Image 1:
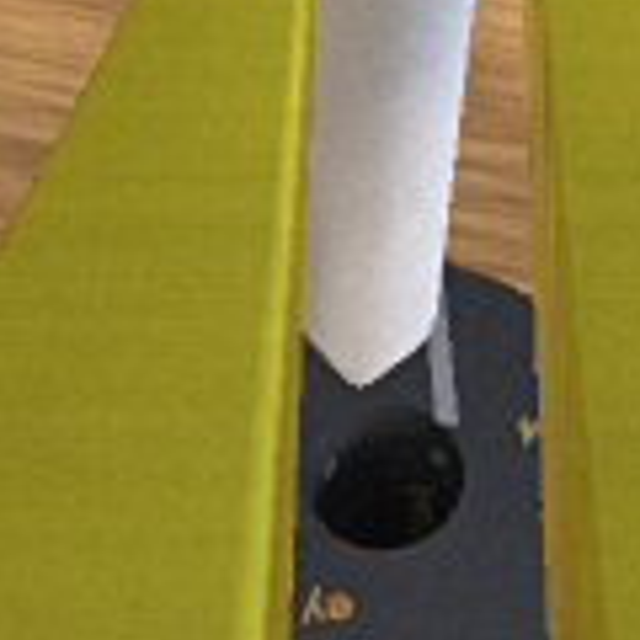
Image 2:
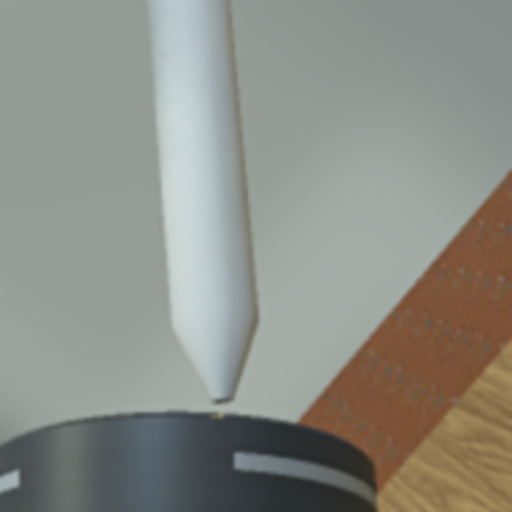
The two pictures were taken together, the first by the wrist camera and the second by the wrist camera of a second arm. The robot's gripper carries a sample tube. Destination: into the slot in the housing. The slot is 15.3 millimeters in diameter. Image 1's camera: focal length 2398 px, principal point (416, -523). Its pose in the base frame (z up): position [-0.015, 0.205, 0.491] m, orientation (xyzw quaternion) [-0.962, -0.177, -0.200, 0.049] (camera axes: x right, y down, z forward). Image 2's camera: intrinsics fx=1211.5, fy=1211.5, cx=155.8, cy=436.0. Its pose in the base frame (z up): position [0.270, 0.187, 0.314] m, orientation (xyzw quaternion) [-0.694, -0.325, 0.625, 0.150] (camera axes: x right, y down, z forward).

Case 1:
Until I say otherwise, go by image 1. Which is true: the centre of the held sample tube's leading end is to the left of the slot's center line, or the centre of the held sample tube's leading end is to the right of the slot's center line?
left

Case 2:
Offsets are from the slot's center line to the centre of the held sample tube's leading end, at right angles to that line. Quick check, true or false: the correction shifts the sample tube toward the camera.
True

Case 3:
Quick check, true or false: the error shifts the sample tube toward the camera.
False

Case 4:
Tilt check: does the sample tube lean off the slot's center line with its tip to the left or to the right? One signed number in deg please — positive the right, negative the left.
-6

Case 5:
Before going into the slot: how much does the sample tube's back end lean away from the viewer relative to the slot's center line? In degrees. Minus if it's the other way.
-4

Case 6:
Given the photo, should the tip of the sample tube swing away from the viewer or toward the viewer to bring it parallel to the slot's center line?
toward
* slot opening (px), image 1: (385, 475)
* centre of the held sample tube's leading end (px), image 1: (359, 369)
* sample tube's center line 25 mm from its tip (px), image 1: (373, 217)
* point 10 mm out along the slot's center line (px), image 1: (379, 414)
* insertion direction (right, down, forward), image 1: [0.05, 0.81, 0.58]
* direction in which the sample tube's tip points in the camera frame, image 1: [-0.06, 0.78, 0.63]
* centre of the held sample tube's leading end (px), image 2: (222, 400)
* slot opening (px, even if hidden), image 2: (193, 468)
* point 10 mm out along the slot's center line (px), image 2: (192, 402)
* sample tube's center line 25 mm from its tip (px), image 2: (208, 242)
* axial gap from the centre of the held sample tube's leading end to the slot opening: 10.8 mm
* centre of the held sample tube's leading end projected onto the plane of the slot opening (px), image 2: (223, 470)
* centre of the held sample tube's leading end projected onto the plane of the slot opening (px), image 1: (366, 436)
